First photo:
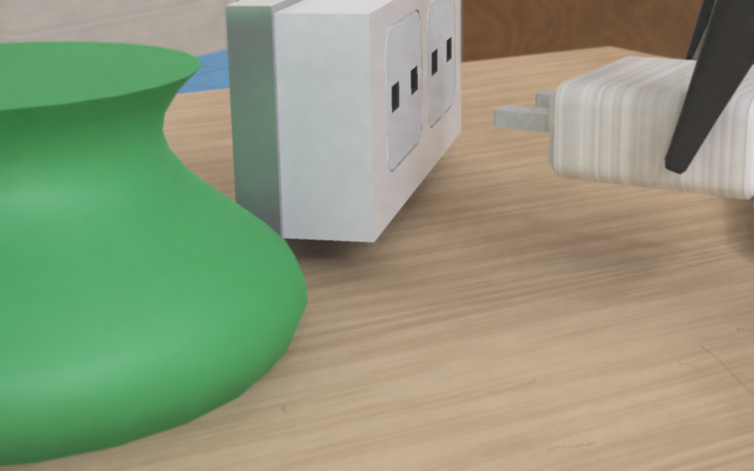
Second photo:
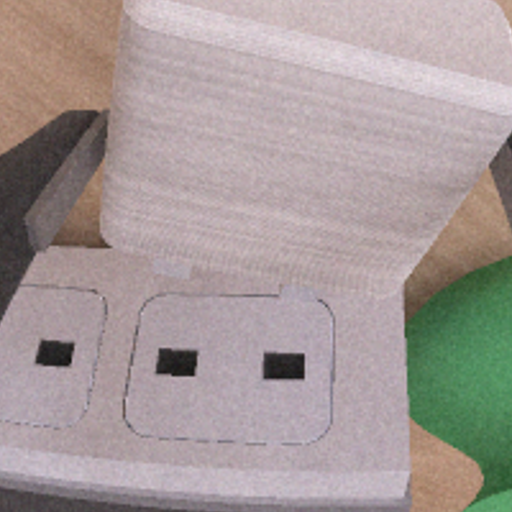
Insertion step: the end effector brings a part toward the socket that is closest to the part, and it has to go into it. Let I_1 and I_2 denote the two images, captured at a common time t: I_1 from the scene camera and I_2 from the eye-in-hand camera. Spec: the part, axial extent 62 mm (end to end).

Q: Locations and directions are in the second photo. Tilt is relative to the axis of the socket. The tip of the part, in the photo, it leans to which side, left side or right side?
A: left

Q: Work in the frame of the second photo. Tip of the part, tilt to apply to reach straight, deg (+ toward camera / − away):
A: 6°

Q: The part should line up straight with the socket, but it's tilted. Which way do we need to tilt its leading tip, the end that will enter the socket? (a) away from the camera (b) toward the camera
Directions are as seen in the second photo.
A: b

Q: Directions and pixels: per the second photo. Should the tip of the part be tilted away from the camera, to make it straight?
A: No

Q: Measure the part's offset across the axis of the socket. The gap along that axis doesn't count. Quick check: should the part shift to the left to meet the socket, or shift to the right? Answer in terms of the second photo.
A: It should shift to the left.

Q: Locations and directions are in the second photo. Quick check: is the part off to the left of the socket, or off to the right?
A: It's off to the right.

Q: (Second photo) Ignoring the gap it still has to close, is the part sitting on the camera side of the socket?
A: No

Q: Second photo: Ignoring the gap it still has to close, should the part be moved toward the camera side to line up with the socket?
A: Yes
